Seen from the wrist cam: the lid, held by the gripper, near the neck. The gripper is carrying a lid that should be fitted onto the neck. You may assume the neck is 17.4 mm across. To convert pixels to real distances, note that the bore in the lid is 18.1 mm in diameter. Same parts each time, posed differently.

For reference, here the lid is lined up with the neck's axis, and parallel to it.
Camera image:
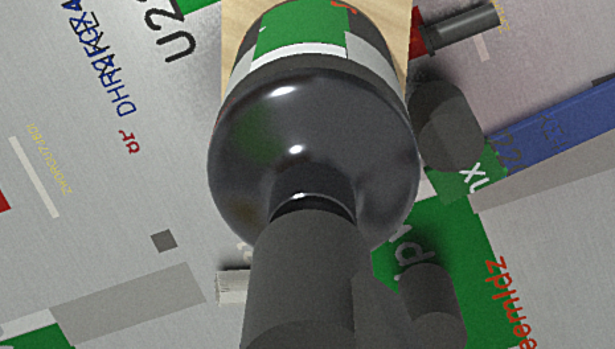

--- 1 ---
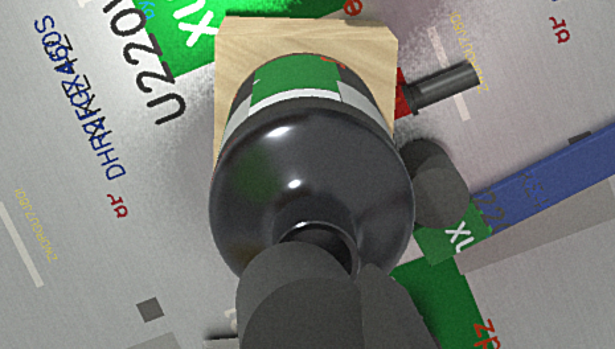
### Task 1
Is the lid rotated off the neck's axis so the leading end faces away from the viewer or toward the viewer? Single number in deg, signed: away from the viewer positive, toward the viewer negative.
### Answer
15

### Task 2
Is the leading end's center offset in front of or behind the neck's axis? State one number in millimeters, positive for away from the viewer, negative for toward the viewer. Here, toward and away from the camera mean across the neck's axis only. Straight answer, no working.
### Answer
1.1

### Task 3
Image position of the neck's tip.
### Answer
(315, 263)
